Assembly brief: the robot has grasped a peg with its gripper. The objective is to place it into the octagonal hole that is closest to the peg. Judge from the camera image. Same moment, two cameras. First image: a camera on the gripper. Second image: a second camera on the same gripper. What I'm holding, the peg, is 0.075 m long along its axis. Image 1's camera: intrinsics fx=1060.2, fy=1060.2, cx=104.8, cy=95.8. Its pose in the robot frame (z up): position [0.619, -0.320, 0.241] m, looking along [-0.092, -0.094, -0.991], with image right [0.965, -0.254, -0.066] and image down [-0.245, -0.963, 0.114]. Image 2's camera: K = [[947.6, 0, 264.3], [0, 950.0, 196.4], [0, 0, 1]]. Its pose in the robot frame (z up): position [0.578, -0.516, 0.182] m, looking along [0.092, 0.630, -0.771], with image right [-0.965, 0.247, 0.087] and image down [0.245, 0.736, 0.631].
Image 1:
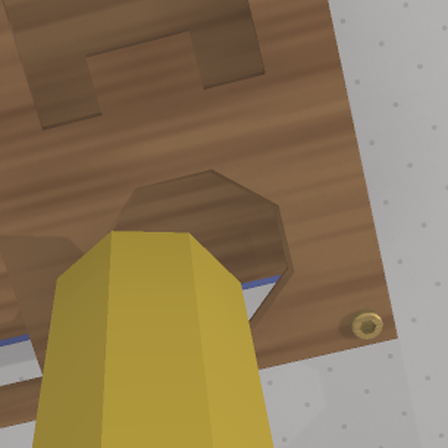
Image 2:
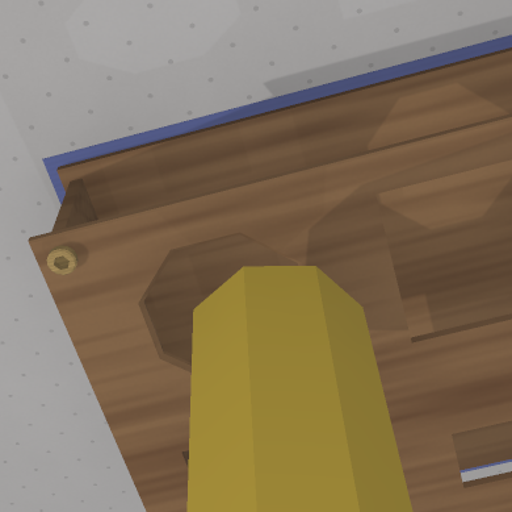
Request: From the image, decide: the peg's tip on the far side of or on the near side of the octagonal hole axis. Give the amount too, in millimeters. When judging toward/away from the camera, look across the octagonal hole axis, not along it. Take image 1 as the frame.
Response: Far side, 2.2 mm

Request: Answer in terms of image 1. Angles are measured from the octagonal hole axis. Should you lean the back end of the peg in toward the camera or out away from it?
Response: away

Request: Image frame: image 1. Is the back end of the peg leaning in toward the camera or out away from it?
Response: toward

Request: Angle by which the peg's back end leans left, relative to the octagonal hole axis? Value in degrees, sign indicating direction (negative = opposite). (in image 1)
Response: 1
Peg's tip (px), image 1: (147, 314)
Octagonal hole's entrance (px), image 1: (195, 260)
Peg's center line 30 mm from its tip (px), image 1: (150, 413)
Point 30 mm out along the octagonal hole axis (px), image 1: (209, 347)
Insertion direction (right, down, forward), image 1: [0.01, -0.33, 0.94]
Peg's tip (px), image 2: (277, 337)
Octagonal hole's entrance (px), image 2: (229, 311)
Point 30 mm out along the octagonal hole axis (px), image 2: (228, 403)
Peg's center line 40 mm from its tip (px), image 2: (293, 488)
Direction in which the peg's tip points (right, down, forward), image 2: [-0.05, -0.47, 0.88]
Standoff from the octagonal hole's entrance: 14.2 mm
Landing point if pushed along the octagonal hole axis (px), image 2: (275, 297)
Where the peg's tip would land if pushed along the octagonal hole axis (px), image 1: (145, 275)

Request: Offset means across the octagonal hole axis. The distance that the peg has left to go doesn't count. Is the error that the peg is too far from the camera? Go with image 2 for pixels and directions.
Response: No
